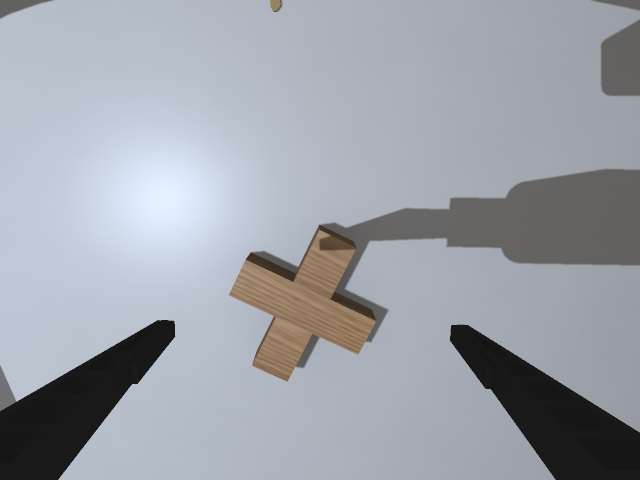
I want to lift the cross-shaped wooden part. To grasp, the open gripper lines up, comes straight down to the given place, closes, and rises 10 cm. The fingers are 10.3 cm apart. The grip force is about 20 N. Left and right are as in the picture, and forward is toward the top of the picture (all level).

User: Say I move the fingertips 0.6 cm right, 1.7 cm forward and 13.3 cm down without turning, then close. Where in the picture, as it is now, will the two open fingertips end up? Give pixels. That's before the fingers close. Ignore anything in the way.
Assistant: [245, 228] and [399, 231]

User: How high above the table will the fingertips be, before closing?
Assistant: 1.8 cm

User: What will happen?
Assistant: A finger catches its edge, and pushes it aside.
